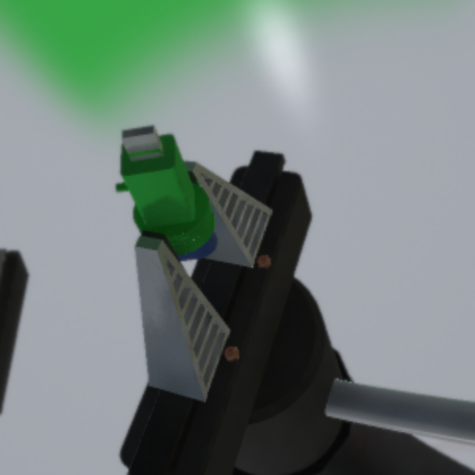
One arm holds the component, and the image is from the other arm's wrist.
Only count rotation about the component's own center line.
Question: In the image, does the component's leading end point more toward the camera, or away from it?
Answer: Toward
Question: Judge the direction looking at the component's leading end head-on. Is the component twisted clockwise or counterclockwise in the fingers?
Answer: Counterclockwise
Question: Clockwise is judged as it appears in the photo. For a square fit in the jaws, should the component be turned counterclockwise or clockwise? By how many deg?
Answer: 23° clockwise
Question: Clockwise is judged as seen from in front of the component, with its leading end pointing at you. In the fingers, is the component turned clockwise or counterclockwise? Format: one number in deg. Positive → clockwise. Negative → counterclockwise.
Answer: -23
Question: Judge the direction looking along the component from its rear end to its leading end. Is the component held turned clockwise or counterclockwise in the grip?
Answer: Clockwise
